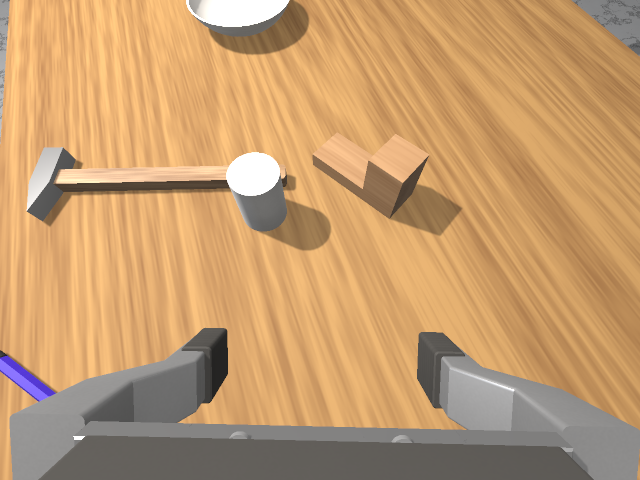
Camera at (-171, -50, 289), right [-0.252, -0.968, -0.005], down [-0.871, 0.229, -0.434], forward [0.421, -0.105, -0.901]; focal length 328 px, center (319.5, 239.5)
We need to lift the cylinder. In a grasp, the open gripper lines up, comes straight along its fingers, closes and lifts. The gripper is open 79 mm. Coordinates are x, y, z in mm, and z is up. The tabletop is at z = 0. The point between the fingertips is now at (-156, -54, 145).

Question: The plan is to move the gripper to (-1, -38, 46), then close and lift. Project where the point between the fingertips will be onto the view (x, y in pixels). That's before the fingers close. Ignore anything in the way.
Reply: (259, 194)

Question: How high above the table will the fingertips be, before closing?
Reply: 46 mm

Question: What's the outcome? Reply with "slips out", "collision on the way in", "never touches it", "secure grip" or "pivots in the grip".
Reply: secure grip
